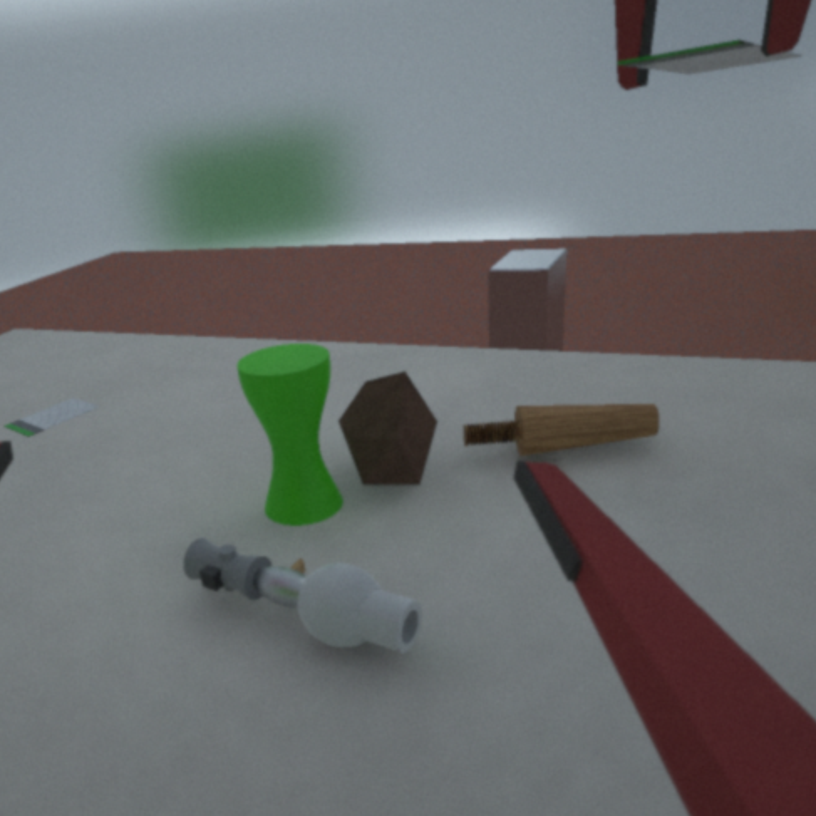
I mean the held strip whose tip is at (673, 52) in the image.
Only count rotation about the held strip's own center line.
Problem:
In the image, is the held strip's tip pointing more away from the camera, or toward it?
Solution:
Toward
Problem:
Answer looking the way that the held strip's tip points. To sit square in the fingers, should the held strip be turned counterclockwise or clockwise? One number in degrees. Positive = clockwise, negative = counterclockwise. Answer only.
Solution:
5
